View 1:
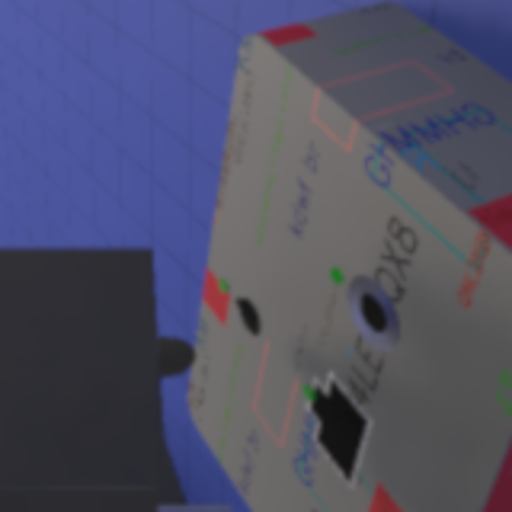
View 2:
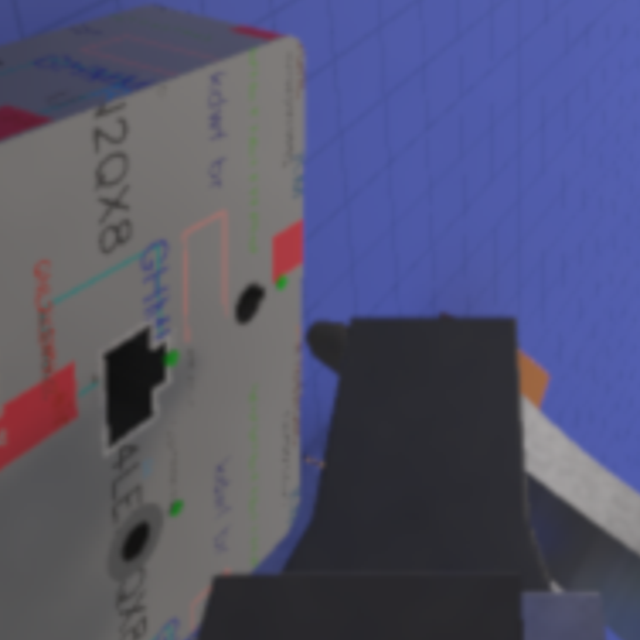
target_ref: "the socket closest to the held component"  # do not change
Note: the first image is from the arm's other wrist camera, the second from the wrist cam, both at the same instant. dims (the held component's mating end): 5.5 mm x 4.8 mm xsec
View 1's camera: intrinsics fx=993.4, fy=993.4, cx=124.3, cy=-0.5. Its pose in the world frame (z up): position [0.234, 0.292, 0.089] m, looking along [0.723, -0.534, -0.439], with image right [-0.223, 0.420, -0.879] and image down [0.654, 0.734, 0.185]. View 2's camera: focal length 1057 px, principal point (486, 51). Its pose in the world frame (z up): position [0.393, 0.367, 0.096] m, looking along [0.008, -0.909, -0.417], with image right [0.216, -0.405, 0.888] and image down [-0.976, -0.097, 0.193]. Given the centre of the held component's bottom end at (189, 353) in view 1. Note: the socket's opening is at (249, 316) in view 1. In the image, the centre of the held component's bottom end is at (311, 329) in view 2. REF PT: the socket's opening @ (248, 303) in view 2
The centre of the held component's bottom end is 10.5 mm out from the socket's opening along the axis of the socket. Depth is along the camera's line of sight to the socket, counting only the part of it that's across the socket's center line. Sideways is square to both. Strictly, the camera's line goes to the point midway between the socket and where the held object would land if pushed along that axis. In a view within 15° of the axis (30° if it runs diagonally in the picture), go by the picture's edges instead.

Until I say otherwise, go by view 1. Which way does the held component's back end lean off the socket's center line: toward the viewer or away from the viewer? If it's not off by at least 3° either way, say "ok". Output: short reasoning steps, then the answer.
If it were straight, the held component would be seen about 66° from end-on
It's seen about 51° from end-on
Its back end leans 66 - 51 = 15° toward the viewer, so its leading end points away from the viewer
Final answer: toward
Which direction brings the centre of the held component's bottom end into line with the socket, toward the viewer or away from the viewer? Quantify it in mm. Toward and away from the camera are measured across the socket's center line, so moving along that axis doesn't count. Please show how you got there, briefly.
View 1: leading end at (189, 353), socket at (249, 316)
View 2: leading end at (311, 329), socket at (248, 303)
Let g be the gap along the axis, d the offset away from view 1's camera, and s the offset downward in view 1
s ≈ 1.6 mm
In view 1 it looks 9.2 mm out along the axis: 0.89 g + 0.46 d = 9.2
In view 2 it looks 0.3 mm across the axis (down is positive): -1.0 d + 0.05 s = 0.3
Solving: g = 10.5 mm, d = -0.2 mm
Final answer: 0.2 mm away
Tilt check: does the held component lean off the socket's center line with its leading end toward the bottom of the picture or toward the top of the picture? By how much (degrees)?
9° down
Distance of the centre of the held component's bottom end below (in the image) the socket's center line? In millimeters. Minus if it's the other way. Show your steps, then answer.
Leading end at (189, 353), socket at (249, 316)
Gap along the axis ≈ 10.5 mm
Pushed straight in, it lands at (254, 327)
Its miss has a component of 12.2 px toward the bottom of the picture
Scale that way ≈ 7.76 px/mm
Offset = 12.2 / 7.76 = 1.6 mm
Final answer: +1.6
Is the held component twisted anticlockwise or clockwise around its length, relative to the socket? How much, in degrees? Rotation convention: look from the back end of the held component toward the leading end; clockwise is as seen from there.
3° anticlockwise
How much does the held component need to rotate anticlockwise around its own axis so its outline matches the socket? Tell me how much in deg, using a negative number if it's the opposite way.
-3
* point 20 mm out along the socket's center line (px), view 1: (121, 367)
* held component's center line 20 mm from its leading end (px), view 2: (449, 430)
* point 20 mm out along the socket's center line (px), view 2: (386, 354)
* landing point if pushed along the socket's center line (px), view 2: (241, 303)
